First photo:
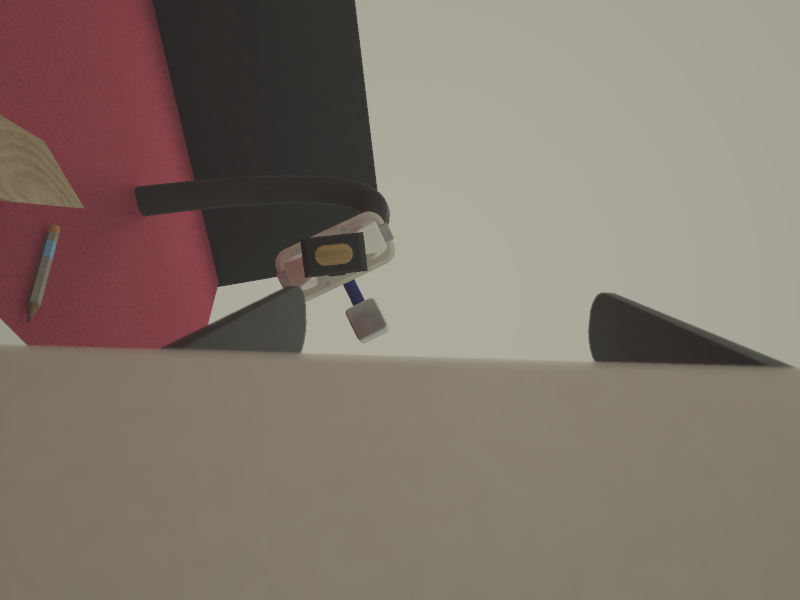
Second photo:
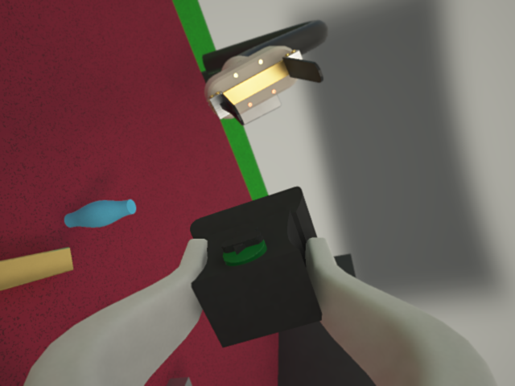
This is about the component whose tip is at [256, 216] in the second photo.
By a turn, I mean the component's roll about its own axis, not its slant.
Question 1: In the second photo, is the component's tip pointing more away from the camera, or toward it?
Away
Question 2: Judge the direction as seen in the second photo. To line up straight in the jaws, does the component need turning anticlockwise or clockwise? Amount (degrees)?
19 degrees clockwise
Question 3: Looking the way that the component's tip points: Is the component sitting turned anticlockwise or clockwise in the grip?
Anticlockwise
